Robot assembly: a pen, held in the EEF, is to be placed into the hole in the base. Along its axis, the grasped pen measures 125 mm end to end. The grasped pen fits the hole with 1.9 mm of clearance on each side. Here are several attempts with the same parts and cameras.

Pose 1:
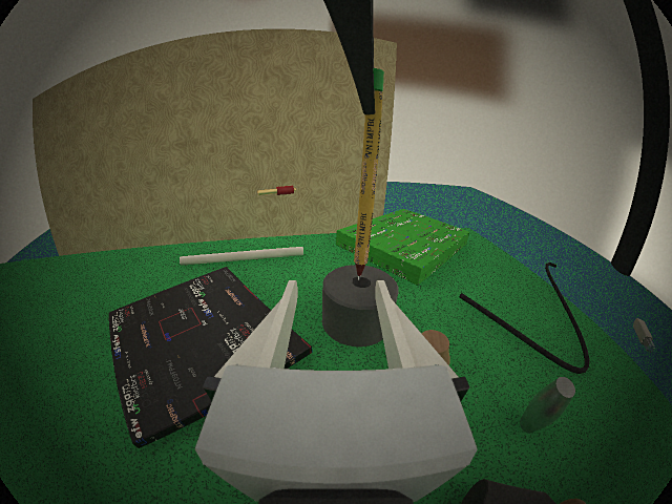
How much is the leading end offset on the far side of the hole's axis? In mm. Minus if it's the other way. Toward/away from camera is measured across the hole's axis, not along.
1.1
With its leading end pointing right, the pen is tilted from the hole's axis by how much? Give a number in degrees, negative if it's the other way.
0
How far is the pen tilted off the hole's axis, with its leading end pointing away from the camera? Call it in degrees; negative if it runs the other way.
0
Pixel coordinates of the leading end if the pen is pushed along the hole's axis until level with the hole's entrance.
(358, 280)
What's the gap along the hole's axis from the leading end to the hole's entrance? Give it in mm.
0.9 mm

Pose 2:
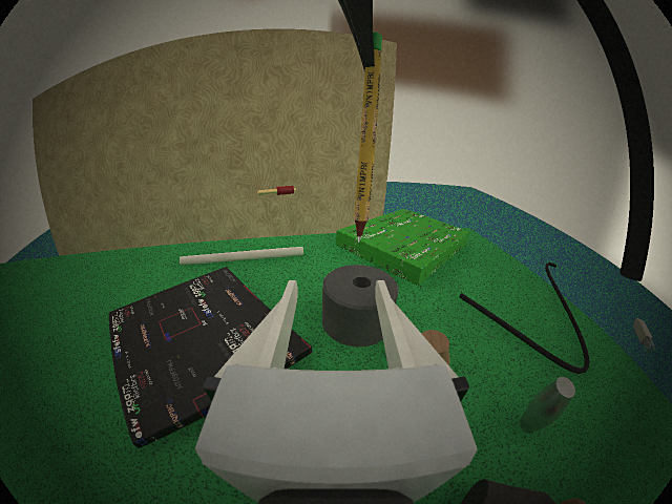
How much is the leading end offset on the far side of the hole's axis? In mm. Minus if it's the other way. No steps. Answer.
-0.9
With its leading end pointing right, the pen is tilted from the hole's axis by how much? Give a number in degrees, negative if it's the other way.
0
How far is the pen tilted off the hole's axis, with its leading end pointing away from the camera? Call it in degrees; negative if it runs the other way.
-7
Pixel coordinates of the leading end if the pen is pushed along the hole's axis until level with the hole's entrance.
(354, 281)
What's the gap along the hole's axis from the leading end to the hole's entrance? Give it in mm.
28.4 mm

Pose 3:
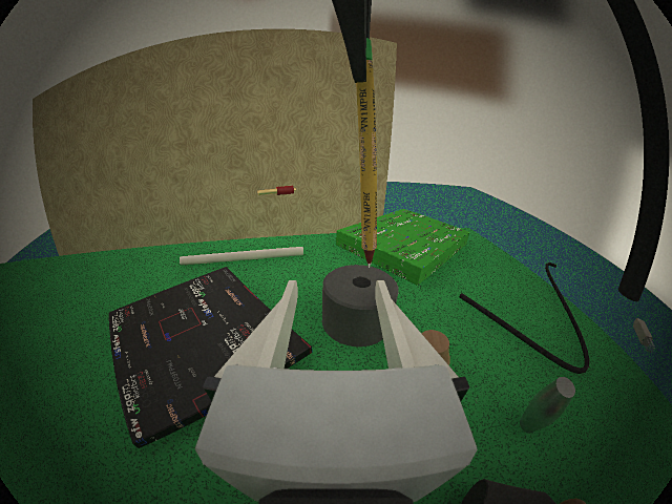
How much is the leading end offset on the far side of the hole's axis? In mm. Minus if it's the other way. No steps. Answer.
-6.6
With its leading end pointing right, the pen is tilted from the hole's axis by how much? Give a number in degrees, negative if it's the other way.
6
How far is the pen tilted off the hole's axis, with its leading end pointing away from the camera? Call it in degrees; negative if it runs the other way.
1
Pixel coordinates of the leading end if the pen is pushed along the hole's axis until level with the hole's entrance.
(366, 288)
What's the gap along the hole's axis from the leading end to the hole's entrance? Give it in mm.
15.2 mm

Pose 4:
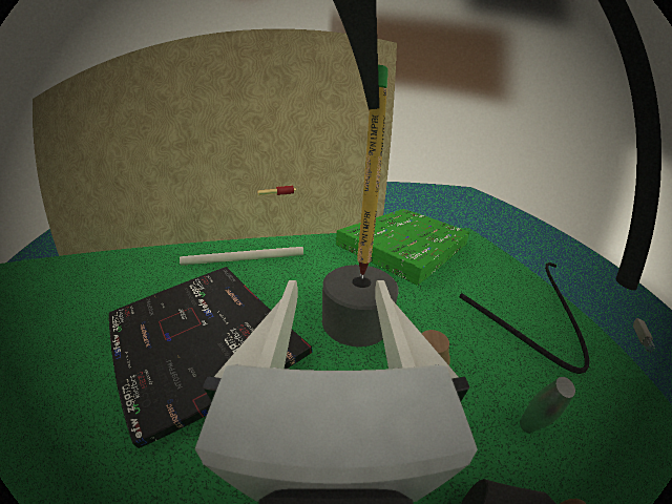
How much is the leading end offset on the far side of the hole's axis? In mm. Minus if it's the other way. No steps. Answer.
0.0
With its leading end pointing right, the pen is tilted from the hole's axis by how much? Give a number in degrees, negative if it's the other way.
0
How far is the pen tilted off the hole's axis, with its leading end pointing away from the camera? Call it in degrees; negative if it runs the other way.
0
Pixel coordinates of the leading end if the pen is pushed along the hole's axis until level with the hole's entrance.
(361, 281)
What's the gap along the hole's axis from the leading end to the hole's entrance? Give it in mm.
2.8 mm

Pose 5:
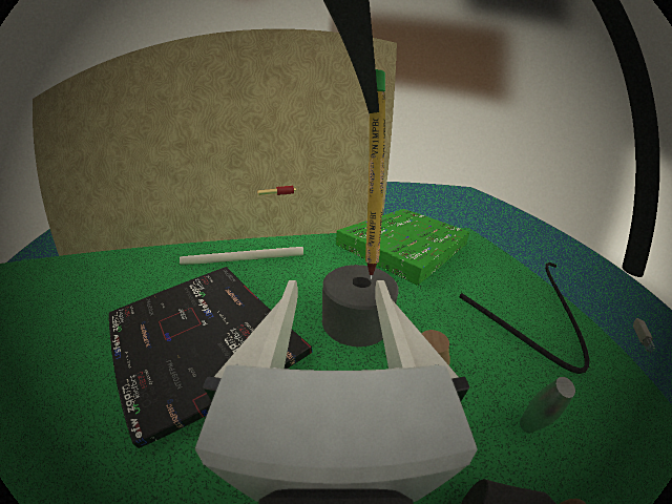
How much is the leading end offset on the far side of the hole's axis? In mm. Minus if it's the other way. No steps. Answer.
2.9
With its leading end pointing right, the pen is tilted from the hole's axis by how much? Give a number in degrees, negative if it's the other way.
3
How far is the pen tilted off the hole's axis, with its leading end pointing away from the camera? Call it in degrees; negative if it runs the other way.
-1
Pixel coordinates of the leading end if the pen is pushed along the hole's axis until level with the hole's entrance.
(370, 280)
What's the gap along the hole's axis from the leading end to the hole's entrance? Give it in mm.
1.4 mm

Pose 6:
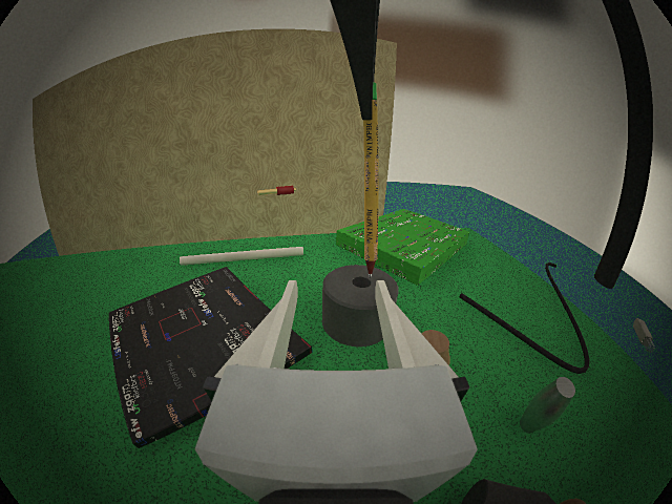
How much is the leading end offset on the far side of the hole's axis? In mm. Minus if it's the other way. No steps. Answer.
5.4
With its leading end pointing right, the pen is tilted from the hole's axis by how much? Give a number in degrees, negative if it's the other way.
5
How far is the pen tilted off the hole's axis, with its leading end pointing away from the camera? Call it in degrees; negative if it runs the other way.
-9
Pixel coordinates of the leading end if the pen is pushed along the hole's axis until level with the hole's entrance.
(370, 278)
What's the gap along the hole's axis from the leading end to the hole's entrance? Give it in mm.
0.2 mm

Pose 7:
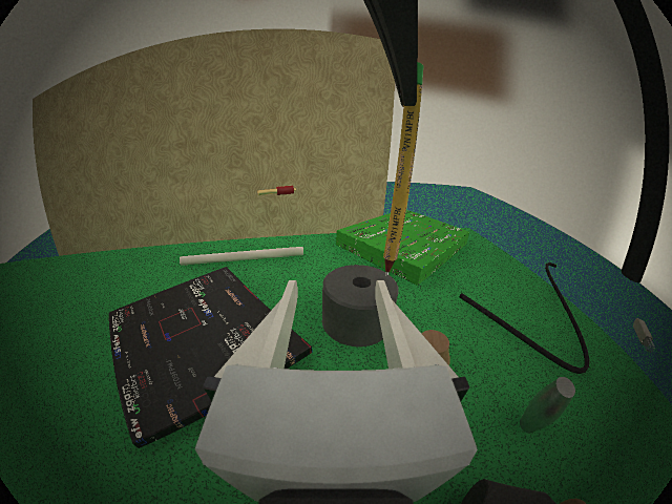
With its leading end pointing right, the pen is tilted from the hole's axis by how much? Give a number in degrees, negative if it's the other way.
-1
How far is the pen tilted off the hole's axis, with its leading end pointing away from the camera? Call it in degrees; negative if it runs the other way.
0
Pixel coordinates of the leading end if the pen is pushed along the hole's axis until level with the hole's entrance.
(385, 284)
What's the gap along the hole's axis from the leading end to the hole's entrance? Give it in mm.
6.7 mm

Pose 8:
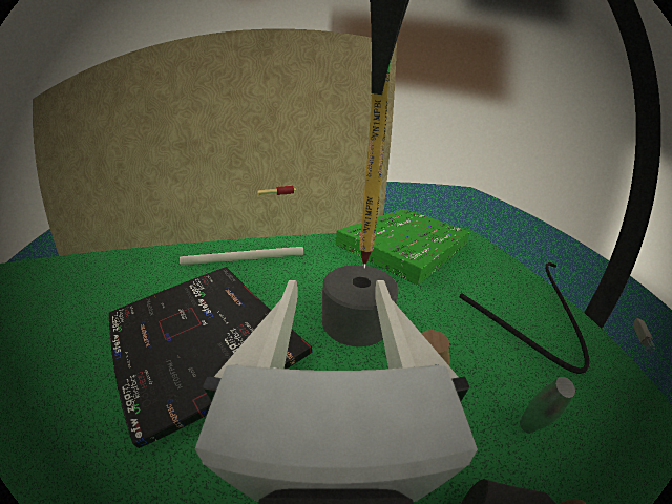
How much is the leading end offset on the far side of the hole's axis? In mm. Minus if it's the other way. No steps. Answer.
-0.3
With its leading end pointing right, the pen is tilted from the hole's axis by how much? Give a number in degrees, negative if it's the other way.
0
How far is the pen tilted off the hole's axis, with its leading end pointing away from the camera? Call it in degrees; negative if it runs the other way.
0
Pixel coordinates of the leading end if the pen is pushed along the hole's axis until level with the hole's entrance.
(362, 282)
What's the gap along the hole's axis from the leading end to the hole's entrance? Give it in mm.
10.8 mm
